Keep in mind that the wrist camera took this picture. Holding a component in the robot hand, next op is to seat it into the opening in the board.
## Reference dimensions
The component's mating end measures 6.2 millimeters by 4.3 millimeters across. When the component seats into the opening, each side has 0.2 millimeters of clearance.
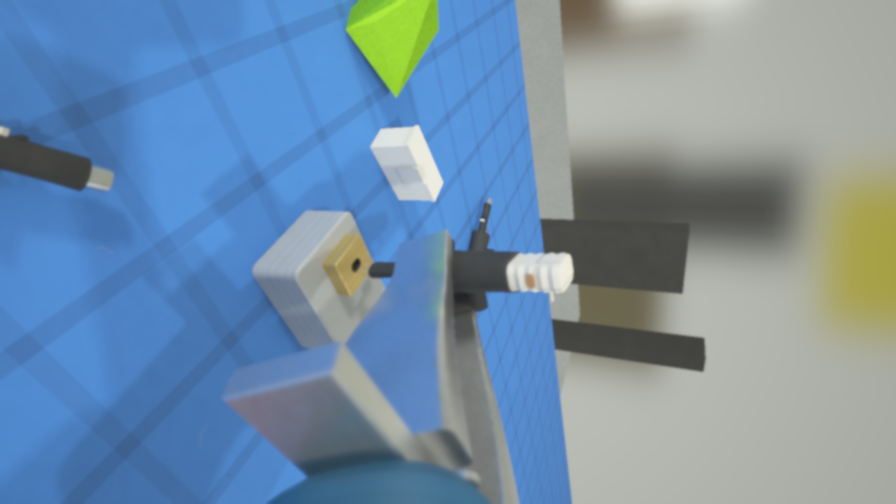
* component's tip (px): (365, 269)
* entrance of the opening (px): (356, 265)
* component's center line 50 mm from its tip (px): (476, 271)
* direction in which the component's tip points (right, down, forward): [-0.84, 0.02, 0.54]
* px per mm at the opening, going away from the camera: 1.5
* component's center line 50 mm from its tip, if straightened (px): (484, 281)
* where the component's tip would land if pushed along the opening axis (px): (355, 268)
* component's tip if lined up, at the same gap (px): (365, 266)
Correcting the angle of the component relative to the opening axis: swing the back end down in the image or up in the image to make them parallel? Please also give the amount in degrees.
down, 3°
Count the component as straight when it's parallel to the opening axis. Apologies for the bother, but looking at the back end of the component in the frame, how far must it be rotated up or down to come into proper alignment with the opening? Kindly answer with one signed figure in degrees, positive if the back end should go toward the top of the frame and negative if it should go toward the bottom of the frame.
-3°
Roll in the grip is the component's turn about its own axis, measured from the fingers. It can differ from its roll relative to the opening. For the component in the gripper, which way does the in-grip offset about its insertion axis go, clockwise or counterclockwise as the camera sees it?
clockwise
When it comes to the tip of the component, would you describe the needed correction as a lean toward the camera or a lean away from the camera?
Toward
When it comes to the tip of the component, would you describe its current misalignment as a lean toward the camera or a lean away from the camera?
Away
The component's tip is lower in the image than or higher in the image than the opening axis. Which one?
lower
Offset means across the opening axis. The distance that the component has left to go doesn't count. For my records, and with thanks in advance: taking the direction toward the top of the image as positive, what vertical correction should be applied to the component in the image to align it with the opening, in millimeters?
+1.4 mm
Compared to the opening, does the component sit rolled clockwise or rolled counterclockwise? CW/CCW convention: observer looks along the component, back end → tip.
clockwise
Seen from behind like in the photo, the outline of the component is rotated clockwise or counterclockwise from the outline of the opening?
clockwise
